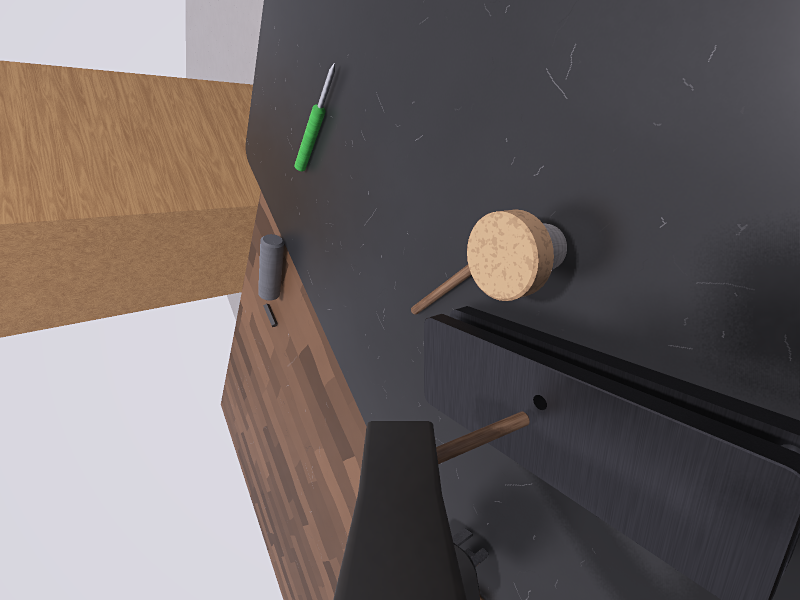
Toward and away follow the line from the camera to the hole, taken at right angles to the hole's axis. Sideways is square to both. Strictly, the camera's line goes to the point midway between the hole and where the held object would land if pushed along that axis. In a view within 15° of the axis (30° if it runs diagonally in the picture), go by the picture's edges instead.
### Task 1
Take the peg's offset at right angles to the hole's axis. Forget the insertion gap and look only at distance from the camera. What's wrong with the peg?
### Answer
Too far from the camera.

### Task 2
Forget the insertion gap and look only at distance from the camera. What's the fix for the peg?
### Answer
Move it toward the camera.

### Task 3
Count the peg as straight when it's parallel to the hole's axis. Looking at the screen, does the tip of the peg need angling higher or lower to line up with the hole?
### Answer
Higher

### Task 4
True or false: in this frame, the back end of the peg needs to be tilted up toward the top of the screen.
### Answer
False

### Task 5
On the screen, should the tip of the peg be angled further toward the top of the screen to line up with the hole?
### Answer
Yes

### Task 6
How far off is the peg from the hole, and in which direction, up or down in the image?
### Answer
1.9 mm down

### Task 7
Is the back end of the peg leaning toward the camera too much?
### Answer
No
